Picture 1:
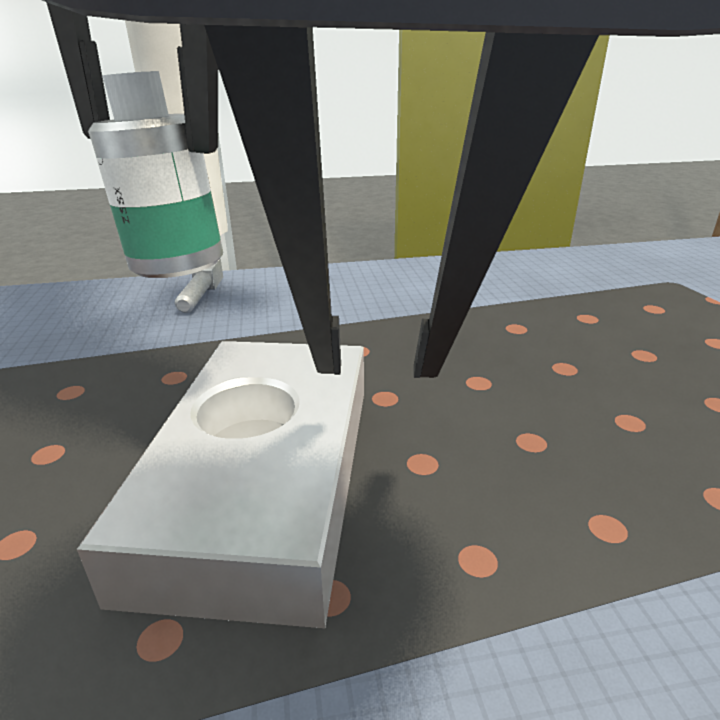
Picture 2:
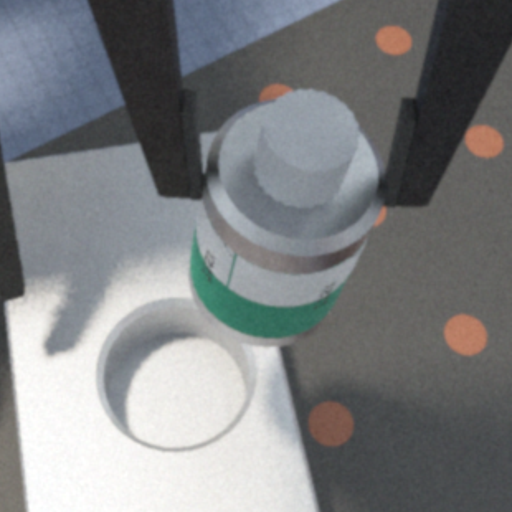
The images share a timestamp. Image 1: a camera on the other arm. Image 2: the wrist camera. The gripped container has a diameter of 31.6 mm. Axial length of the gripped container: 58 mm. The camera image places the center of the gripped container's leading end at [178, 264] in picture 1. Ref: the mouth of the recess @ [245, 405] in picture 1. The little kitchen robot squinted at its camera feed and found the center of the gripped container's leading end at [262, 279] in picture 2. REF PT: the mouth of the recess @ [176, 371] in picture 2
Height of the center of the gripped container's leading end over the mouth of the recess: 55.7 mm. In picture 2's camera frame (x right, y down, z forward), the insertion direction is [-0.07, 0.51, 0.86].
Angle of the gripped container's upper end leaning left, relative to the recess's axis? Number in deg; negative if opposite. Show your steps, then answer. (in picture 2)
Bottom at [262, 279]
50 mm back along its center line: [302, 156]
If it were straight, that would be at [282, 154]
The difference has a component of 20.5 px right
At about 5.95 px/mm, that's 20.5 / 5.95 = 3.4 mm
Its upper end leans asin(3.4 / 50) = 4° that way, so its bottom points left
So: -4
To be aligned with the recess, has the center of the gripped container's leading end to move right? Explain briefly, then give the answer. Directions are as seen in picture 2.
Bottom at [262, 279], recess at [176, 371]
Gap along the axis ≈ 55.7 mm
Pushed straight in, it lands at [247, 369]
Its miss has a component of 70.9 px right
Scale that way ≈ 3.87 px/mm
Offset = 70.9 / 3.87 = 18.3 mm
So: No
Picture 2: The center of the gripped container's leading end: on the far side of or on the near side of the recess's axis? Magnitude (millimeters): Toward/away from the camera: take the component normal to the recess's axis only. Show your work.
Picture 2: bottom at [262, 279], recess at [176, 371]
Picture 1: bottom at [178, 264], recess at [245, 405]
Let g be the gap along the axis, d the offset away from picture 2's camera, and s the offset to the right in picture 2
s ≈ 18.3 mm
In picture 2 it looks 18.4 mm out along the axis: 0.33 g + 0.94 d - 0.1 s = 18.4
In picture 1 it looks 51.6 mm out along the axis: 0.83 g - 0.45 d + 0.32 s = 51.6
Solving: g = 56.1 mm, d = 1.8 mm
So: Far side, 1.8 mm
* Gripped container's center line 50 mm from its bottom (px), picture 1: [138, 104]
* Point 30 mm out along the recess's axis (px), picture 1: [236, 336]
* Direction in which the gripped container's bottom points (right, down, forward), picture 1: [0.08, 0.88, 0.47]
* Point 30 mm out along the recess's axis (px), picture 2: [175, 327]
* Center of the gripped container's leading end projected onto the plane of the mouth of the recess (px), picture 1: [203, 398]
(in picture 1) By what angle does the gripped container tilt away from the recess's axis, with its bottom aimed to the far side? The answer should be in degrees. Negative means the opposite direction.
-2
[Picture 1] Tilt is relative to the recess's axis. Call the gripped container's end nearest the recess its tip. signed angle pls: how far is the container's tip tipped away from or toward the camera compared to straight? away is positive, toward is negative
-2°
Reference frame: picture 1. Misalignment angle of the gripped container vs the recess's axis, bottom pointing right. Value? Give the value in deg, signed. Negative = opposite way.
3
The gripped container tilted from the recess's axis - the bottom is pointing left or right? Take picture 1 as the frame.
Right
